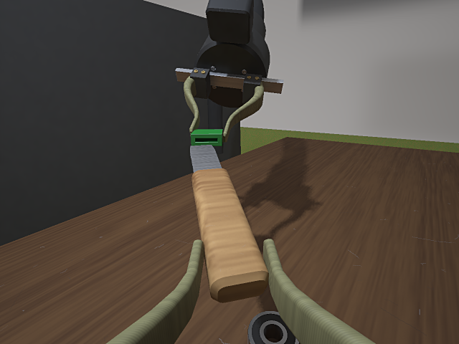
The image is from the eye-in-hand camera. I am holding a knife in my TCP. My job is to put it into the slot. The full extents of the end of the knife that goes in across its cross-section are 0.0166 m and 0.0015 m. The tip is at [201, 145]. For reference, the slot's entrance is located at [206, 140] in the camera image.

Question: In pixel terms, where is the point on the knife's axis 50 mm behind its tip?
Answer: [212, 187]
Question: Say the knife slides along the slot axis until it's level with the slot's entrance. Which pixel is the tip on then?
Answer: [204, 138]
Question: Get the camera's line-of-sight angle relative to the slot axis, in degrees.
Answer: 11°
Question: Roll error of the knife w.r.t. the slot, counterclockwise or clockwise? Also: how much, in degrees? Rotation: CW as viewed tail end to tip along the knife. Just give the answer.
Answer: Clockwise, 1°
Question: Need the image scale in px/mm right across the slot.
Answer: 1.2
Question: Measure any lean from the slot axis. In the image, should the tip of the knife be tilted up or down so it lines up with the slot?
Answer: down
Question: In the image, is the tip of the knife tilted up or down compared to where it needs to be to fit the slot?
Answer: up
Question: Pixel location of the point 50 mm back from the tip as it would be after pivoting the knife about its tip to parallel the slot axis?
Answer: [190, 165]
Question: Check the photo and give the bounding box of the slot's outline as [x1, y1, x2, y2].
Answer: [195, 138, 217, 142]
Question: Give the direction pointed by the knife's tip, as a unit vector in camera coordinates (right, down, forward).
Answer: [-0.22, -0.53, 0.82]
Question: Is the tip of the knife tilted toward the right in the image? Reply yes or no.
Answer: no
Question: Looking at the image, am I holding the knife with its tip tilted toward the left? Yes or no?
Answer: Yes
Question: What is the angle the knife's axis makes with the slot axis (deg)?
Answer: 20°
